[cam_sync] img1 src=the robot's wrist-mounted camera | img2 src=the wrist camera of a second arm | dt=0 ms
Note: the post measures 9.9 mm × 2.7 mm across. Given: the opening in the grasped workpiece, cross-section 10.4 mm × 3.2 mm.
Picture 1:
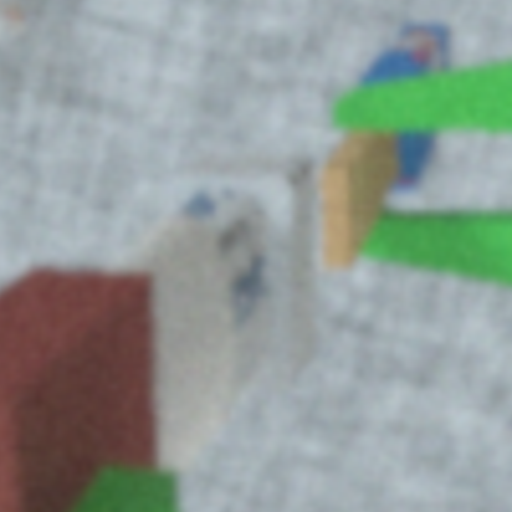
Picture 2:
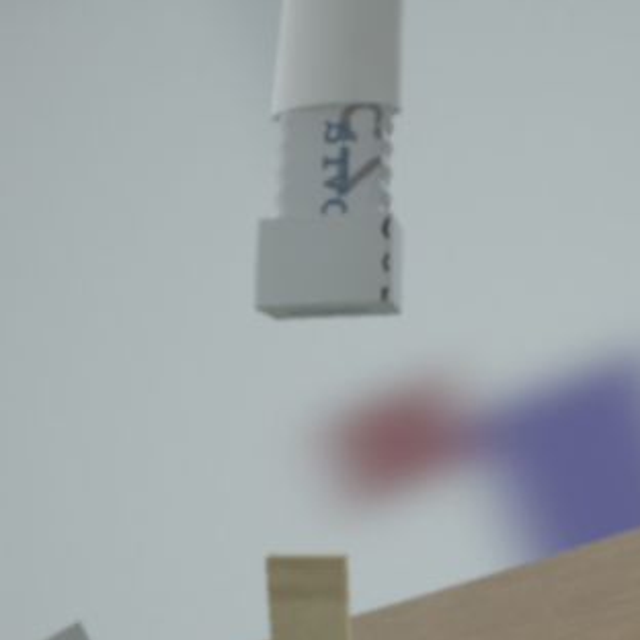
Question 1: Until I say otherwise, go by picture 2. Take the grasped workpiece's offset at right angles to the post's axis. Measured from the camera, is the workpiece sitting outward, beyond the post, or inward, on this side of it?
Outward
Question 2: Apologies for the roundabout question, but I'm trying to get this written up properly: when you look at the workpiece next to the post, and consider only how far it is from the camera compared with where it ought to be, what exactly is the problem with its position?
It's too far from the camera
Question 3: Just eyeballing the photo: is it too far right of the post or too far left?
It's too far right.
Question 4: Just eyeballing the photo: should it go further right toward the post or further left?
It should go further left.
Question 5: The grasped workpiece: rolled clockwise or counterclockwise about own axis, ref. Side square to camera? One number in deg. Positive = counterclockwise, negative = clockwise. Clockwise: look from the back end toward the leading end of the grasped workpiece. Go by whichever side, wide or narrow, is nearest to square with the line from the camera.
-13.7
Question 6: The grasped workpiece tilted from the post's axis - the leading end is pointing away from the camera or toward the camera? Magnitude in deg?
toward, 2.3 degrees
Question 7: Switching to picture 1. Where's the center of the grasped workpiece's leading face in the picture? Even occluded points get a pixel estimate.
(257, 254)
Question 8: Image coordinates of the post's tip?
(335, 219)
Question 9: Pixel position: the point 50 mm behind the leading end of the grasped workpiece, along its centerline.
(91, 429)
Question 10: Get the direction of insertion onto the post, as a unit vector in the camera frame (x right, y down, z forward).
[0.04, -0.01, 1.00]
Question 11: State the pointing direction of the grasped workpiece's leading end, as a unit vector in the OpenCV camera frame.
[0.08, -0.01, 1.00]
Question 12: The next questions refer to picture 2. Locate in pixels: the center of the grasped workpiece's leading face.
(329, 311)
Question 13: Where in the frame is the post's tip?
(306, 555)
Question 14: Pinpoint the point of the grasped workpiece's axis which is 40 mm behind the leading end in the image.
(341, 25)
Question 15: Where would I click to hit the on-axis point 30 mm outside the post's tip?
(300, 309)
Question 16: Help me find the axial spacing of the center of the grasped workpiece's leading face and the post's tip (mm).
29.9 mm
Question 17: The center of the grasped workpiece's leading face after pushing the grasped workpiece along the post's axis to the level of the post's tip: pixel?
(334, 551)
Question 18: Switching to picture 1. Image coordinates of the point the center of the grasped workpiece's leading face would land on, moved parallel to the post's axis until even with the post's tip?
(304, 190)
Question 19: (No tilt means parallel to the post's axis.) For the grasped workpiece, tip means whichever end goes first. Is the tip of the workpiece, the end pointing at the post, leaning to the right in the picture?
Yes
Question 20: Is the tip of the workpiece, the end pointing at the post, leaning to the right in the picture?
Yes
